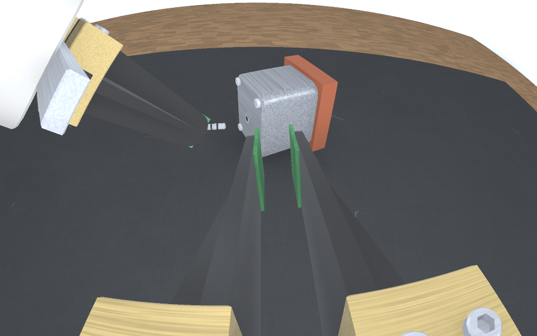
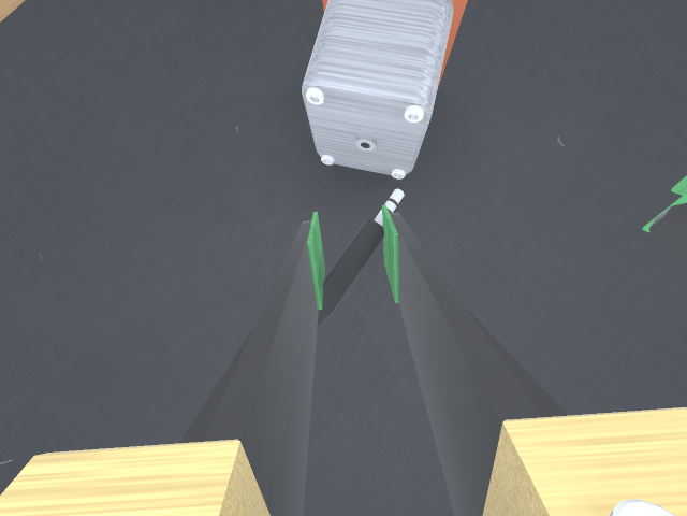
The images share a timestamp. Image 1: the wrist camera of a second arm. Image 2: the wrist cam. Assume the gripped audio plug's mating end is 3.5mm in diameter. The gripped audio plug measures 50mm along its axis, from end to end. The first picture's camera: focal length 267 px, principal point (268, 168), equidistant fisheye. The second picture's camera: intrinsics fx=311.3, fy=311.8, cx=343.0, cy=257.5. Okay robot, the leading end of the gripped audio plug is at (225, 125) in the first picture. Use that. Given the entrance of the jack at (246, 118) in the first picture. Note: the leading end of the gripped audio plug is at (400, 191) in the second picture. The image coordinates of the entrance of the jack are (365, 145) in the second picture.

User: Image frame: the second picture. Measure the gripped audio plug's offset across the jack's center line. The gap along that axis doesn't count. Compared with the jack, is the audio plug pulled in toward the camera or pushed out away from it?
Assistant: Pulled in

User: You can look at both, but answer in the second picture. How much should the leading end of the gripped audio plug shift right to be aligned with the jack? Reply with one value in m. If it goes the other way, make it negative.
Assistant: -0.015

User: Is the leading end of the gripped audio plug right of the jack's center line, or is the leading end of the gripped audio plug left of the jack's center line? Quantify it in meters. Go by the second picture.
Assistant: 0.015 m right

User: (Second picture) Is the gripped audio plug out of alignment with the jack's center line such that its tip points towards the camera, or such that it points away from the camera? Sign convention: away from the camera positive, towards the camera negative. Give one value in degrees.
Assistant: -1
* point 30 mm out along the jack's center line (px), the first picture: (204, 130)
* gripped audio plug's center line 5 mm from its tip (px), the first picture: (216, 126)
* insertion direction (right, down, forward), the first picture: [0.89, -0.31, 0.33]
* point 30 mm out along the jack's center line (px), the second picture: (346, 220)
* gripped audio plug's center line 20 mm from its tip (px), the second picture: (365, 241)
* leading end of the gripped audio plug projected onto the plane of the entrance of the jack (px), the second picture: (412, 135)
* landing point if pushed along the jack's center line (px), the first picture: (256, 117)

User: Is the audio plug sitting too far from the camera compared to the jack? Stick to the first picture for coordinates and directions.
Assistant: No
